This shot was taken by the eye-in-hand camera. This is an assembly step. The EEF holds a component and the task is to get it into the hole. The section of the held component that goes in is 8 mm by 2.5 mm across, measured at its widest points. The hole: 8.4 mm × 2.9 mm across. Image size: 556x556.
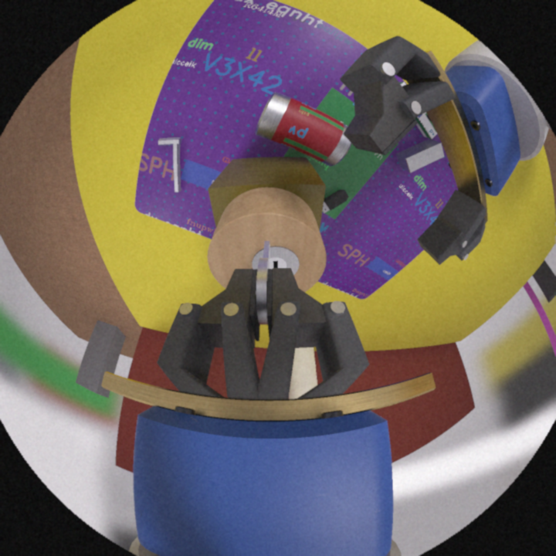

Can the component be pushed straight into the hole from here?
Not yet. Shift the component 4.7 mm to the right and 22.7 mm away from the viewer. Then guide it straight in.
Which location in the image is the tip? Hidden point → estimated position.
[267, 243]
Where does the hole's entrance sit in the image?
[275, 265]
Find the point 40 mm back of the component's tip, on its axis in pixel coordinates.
[263, 308]
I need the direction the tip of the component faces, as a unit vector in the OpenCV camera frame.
[0.00, -0.74, 0.67]
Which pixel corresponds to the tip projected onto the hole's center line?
[275, 273]
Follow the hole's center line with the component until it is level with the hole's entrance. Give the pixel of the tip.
[267, 235]
